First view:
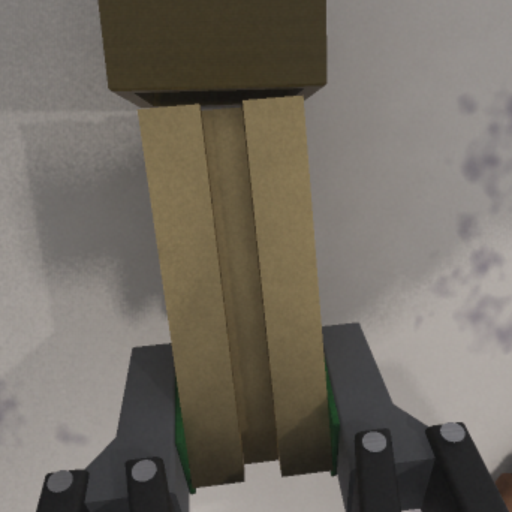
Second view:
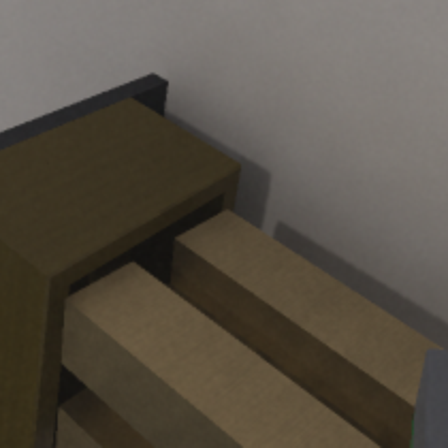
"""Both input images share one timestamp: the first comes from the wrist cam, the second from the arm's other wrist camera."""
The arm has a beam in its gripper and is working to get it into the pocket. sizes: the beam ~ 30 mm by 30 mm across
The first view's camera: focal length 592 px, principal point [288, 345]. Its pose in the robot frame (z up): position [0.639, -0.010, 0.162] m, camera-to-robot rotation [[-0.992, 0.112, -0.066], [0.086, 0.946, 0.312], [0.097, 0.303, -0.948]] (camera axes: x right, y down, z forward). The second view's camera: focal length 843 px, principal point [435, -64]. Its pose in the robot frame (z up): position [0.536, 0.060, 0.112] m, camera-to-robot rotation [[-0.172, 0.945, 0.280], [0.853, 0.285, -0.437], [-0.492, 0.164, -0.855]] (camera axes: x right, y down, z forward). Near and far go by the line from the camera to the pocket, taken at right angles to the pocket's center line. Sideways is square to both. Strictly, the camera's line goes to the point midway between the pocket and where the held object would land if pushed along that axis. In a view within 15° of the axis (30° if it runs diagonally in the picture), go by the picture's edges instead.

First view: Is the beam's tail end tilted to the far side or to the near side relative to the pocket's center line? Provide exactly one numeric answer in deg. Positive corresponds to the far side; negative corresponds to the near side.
-3.6

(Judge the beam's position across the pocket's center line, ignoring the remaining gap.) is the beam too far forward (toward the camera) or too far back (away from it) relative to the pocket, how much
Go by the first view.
too far forward, 2 mm

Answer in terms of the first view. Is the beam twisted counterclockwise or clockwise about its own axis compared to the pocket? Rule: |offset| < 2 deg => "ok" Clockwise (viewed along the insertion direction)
ok

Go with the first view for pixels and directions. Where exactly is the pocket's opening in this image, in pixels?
[220, 98]

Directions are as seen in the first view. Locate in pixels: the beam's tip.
[222, 113]

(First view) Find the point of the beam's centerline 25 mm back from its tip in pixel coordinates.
[236, 236]

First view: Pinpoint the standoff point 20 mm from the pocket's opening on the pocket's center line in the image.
[227, 197]

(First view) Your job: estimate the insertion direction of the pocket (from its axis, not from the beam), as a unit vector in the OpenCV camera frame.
[-0.03, -0.95, -0.31]

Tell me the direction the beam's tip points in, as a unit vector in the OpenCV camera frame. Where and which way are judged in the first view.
[-0.09, -0.96, -0.25]

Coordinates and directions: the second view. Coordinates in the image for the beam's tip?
[146, 329]

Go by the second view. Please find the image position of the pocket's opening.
[144, 312]

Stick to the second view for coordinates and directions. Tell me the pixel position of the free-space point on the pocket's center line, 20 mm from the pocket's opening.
[236, 381]

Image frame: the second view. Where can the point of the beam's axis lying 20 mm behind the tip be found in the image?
[235, 401]

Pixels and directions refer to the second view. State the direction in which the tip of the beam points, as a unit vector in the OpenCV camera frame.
[-0.82, -0.30, 0.49]

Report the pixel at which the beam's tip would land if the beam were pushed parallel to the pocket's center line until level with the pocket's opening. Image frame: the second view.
[133, 319]

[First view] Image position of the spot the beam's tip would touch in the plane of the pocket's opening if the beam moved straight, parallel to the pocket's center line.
[221, 97]
